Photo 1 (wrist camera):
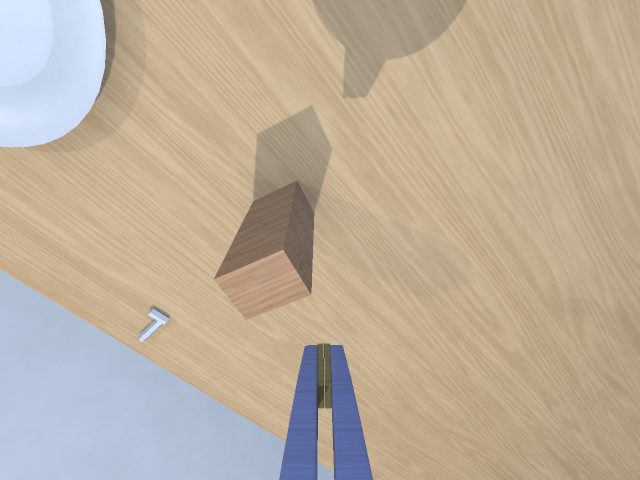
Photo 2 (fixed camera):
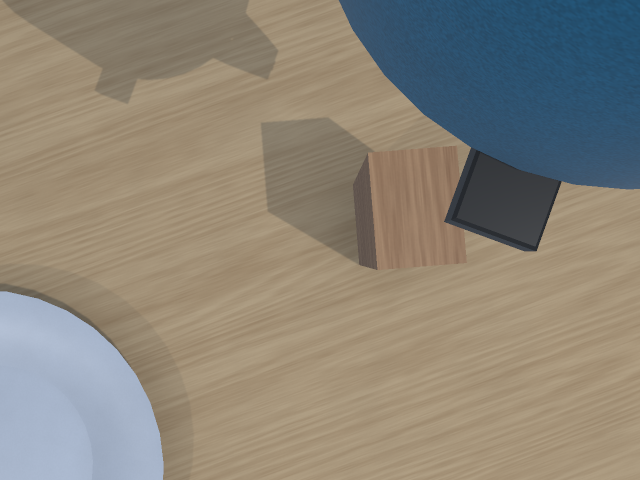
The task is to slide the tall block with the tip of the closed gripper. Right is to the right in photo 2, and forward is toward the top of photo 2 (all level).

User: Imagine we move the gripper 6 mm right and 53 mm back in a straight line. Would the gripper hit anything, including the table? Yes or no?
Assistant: No
